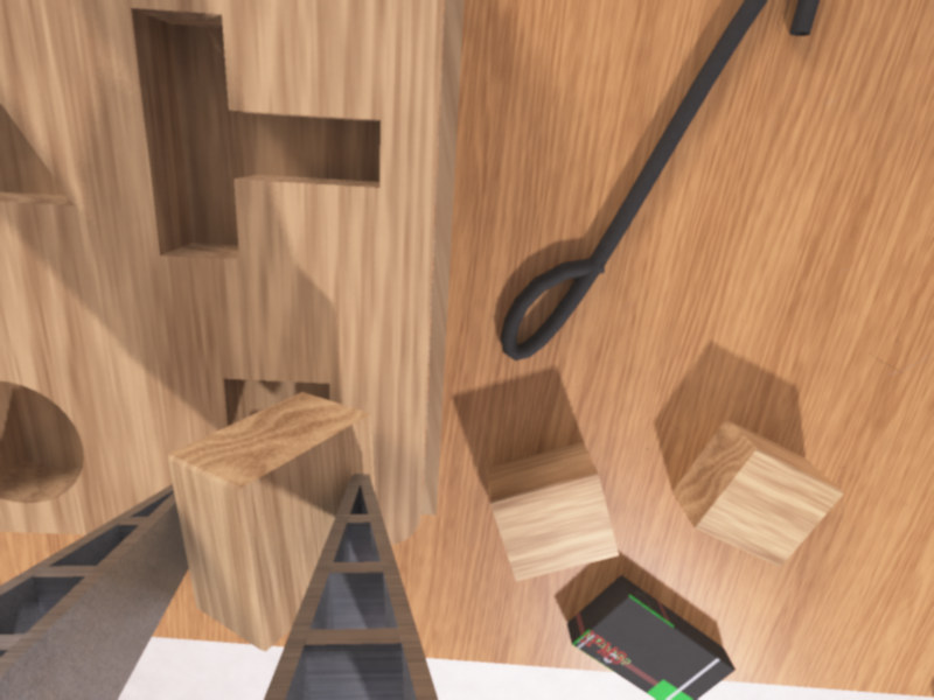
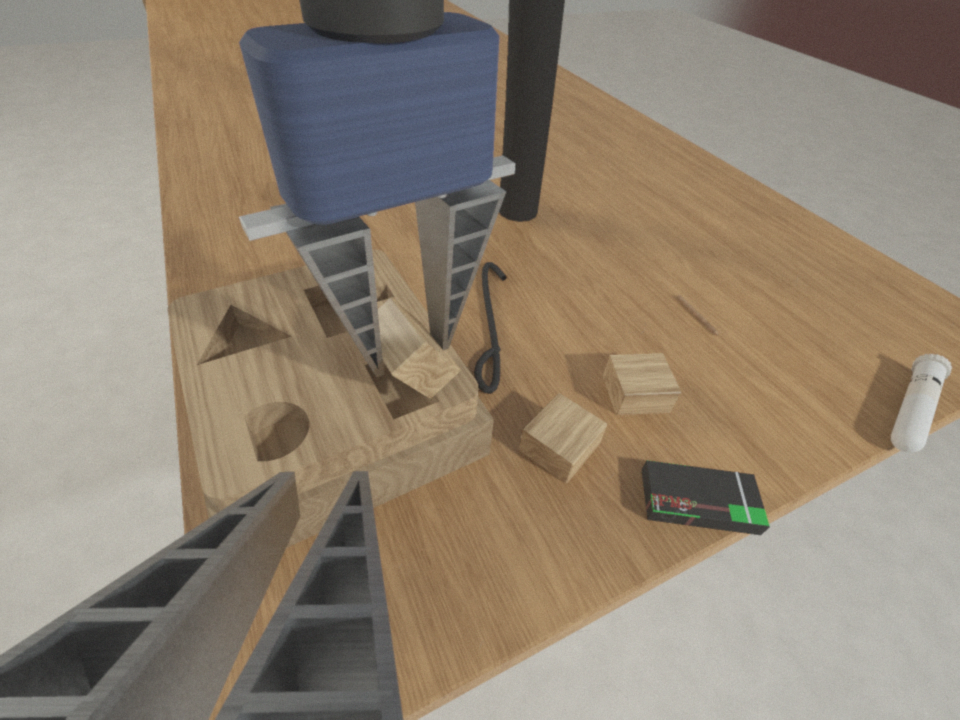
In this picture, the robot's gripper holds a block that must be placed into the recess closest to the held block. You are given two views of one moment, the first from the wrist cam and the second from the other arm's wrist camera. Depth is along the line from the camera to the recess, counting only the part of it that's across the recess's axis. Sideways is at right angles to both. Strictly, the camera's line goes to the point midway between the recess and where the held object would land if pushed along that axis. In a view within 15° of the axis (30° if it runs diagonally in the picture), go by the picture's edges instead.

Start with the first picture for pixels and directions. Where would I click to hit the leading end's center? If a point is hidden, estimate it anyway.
(342, 471)
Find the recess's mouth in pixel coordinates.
(280, 455)
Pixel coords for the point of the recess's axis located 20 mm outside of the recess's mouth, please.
(260, 493)
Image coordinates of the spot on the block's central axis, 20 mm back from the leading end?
(290, 505)
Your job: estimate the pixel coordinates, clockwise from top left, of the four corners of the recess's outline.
(223, 378), (329, 383), (332, 524), (236, 521)
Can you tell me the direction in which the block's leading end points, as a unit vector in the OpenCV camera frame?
[0.53, -0.28, 0.80]
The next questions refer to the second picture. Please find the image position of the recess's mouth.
(400, 382)
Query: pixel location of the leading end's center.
(429, 361)
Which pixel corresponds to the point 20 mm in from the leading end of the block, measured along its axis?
(412, 349)
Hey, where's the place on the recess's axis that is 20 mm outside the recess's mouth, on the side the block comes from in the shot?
(398, 361)
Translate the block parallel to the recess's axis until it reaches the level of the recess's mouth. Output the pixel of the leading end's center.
(429, 371)
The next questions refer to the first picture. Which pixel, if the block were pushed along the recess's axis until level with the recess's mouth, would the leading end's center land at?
(347, 455)
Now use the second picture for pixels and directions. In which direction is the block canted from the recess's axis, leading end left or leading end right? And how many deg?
30° right
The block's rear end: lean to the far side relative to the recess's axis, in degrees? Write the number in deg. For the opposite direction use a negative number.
-15
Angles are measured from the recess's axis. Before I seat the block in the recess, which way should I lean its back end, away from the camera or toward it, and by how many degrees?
Away from the camera, by 15 degrees.
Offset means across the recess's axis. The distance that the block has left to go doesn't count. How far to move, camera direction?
8.2 mm toward the camera.
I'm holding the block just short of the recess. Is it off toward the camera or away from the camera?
It's off away from the camera.
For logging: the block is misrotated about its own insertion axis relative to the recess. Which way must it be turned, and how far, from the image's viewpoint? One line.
clockwise 3 degrees
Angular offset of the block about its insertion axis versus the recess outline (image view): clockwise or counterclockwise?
counterclockwise
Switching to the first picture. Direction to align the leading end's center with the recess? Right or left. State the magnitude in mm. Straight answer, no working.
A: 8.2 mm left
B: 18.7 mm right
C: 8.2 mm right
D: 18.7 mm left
D
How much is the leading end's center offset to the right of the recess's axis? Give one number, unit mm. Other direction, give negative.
18.7
